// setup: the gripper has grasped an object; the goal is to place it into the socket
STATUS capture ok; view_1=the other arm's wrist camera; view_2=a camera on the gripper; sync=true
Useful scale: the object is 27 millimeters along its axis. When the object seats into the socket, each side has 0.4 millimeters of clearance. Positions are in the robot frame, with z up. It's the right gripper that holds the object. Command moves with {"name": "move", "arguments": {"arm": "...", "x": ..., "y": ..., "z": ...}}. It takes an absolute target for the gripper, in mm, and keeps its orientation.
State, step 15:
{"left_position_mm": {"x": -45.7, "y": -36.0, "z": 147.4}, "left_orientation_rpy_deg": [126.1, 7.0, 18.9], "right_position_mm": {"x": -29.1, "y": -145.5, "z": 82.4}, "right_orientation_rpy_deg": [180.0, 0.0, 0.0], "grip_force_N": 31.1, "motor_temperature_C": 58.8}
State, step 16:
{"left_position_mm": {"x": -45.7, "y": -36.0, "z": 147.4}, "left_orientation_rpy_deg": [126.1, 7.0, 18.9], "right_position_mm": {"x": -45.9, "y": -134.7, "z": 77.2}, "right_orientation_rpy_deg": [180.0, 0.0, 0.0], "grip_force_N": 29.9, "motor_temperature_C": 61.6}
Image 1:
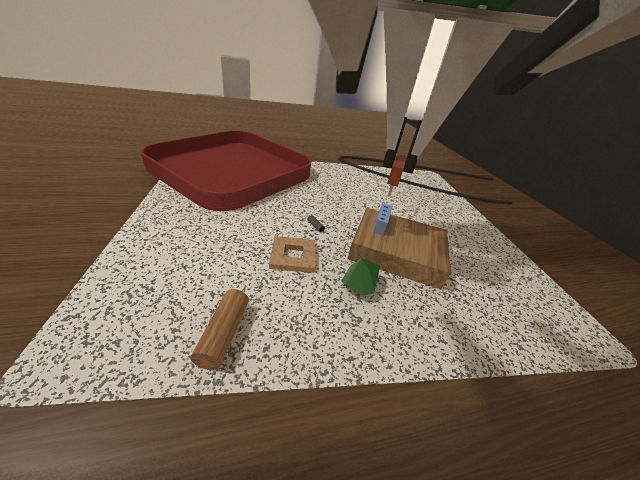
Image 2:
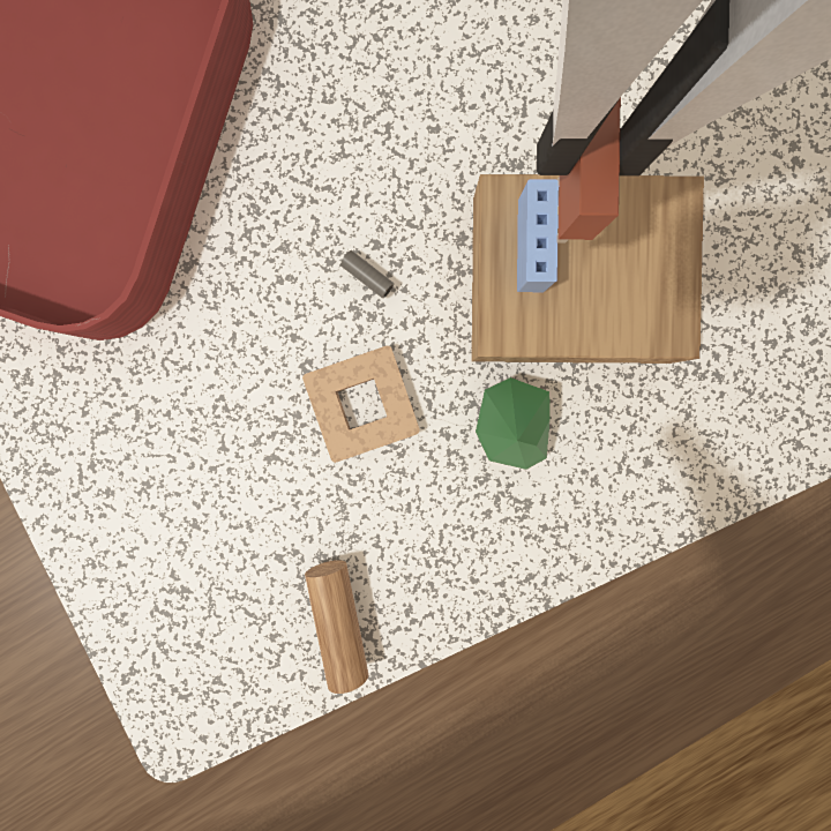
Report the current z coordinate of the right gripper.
77.2
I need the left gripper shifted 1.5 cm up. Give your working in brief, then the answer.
Now at {"x": -45.7, "y": -36.0, "z": 147.4}
Move by {"x": 0.0, "y": 0.0, "z": 15.0}
x: -45.7 + 0.0 = -45.7
y: -36.0 + 0.0 = -36.0
z: 147.4 + 15.0 = 162.4
Answer: {"name": "move", "arguments": {"arm": "left", "x": -45.7, "y": -36.0, "z": 162.4}}
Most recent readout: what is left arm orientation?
[126.1, 7.0, 18.9]
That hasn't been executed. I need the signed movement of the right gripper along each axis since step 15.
{"x": -16.8, "y": 10.8, "z": -5.2}
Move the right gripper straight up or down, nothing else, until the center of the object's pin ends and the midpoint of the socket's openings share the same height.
{"name": "move", "arguments": {"arm": "right", "x": -45.9, "y": -134.7, "z": 54.1}}
